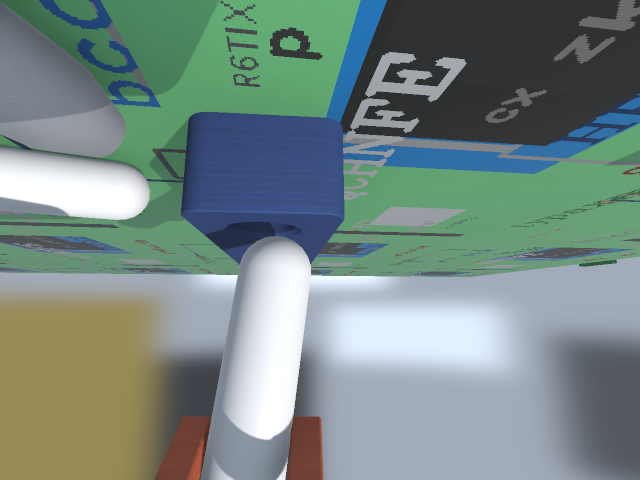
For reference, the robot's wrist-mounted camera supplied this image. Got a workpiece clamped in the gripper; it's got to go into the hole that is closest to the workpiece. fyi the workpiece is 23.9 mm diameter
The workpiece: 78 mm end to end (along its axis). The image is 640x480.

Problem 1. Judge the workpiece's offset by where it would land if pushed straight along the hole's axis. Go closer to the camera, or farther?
Farther.
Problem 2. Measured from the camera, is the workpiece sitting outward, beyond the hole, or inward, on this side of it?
Inward
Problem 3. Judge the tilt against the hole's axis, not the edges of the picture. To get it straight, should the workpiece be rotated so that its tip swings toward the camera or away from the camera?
Toward the camera
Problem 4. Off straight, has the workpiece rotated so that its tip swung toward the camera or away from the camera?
Away from the camera
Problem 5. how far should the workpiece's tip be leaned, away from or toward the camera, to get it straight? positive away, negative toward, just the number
-2°
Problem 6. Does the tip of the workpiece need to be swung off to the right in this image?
No.
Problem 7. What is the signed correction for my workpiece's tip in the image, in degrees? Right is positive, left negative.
-8°
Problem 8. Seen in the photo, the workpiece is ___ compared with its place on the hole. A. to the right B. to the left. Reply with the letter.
A
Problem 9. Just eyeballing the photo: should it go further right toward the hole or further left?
It should go further left.
